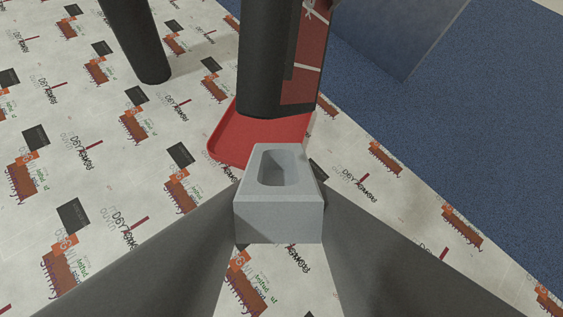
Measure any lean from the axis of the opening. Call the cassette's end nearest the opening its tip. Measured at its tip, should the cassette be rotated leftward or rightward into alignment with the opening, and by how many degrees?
Rightward, 7°
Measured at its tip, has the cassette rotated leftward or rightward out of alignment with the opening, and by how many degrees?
Leftward, 7°
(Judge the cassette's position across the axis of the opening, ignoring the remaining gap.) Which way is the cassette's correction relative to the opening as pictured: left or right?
Left
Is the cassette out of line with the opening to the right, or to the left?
right
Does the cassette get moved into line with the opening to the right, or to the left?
left
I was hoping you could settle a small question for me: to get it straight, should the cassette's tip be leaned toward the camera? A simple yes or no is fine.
Yes
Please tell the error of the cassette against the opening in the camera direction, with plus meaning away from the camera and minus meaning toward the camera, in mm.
-3 mm
